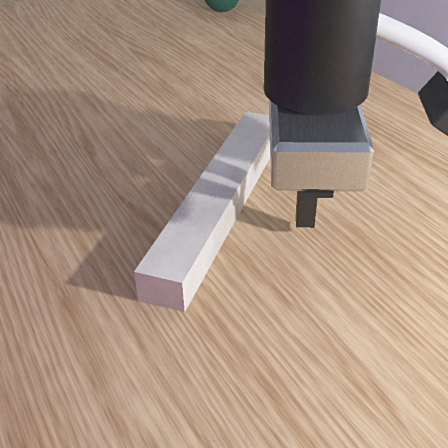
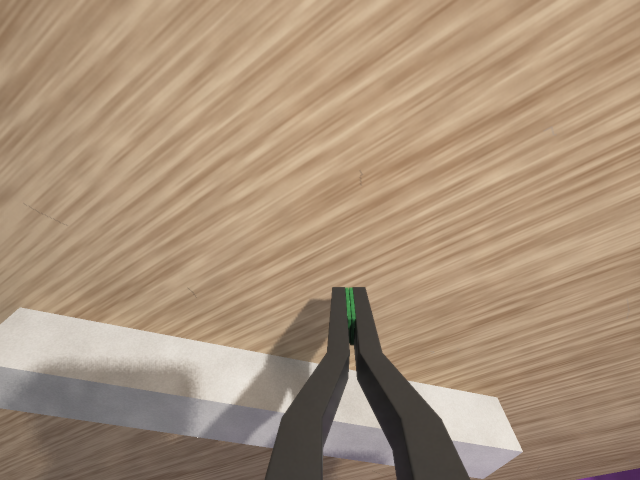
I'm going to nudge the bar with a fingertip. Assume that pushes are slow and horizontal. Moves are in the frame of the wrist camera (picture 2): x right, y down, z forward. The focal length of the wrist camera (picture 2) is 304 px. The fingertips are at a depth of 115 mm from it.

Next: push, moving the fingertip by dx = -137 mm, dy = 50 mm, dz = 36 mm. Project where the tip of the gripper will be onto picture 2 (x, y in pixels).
(64, 386)

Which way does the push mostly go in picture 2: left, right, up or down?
left

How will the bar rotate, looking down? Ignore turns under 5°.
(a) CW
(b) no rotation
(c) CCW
c
